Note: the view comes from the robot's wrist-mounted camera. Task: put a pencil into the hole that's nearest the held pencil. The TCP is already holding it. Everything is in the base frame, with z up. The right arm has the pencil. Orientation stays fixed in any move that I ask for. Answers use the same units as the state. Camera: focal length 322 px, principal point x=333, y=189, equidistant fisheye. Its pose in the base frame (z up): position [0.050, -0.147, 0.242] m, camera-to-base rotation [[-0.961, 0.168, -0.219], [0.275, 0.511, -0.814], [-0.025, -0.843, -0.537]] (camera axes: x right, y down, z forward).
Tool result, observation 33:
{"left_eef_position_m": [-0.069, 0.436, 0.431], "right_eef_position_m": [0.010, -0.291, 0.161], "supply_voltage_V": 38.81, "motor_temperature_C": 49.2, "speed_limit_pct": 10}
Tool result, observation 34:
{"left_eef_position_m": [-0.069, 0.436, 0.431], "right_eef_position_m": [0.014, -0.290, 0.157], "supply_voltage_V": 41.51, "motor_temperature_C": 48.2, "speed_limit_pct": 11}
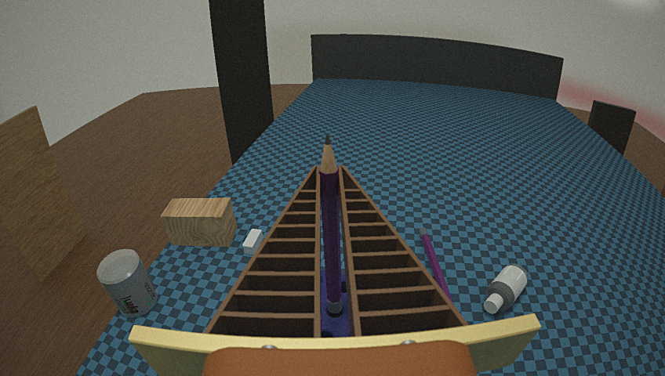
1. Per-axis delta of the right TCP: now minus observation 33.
[0.004, 0.001, -0.004]

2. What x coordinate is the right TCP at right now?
0.014

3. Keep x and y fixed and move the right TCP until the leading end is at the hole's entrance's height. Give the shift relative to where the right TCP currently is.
[0.000, 0.000, -0.003]
